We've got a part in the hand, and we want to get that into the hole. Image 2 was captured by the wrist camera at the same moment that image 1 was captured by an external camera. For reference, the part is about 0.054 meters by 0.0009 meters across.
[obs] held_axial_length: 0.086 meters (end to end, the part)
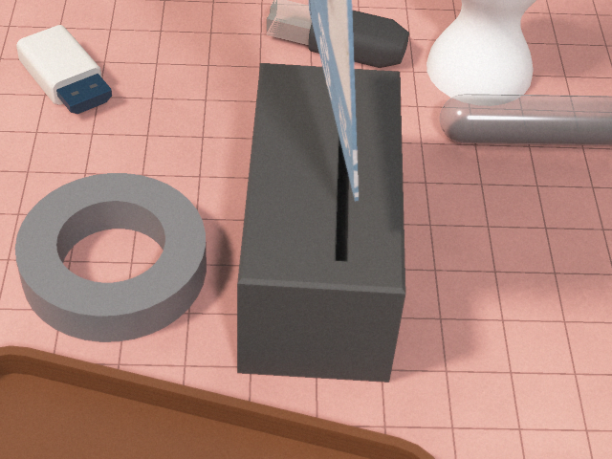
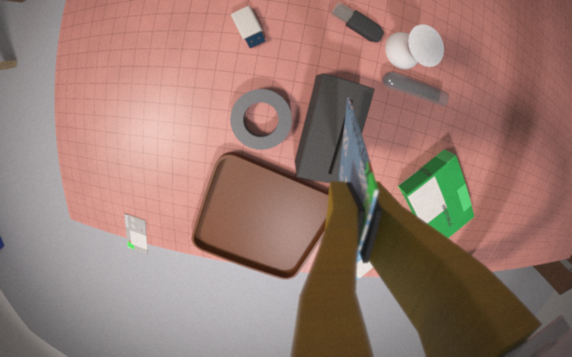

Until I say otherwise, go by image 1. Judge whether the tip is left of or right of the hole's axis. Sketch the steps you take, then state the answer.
Tip at [332, 101], hole at [343, 173]
Gap along the axis ≈ 20.5 mm
Pushed straight in, it lands at [327, 163]
Its miss has a component of 17.1 px left
Scale that way ≈ 4.05 px/mm
Offset = 17.1 / 4.05 = 4.2 mm
So: Left

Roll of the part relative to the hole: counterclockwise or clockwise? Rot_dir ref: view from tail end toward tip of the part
Counterclockwise

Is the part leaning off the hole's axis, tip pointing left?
No

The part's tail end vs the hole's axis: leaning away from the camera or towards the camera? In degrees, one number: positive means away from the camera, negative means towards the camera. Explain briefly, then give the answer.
If it were straight, the part would be seen about 48° from end-on
It's seen about 33° from end-on
Its tail end leans 48 - 33 = 15° towards the camera, so its tip points away from the camera
So: -15

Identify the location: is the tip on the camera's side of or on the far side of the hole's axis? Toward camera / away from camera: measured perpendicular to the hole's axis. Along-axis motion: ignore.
Far side

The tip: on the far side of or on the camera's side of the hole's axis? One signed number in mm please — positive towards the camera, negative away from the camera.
-2.9

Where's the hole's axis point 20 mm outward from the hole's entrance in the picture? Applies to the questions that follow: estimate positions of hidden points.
[349, 113]

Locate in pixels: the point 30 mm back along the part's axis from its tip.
[327, 23]

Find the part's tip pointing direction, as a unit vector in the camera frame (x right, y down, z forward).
[0.06, 0.45, 0.89]

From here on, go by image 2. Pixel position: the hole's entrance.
[340, 137]

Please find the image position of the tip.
[343, 138]

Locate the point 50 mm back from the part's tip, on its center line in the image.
[351, 188]

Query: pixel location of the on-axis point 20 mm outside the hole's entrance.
[348, 144]

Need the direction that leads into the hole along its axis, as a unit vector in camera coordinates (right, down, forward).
[-0.02, -0.37, 0.93]

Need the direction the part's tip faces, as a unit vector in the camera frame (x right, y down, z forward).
[0.14, -0.58, 0.80]

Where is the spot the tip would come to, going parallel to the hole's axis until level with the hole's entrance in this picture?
[336, 132]

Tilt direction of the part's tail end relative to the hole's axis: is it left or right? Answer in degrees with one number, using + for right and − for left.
-9

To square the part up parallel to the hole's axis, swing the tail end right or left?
Right
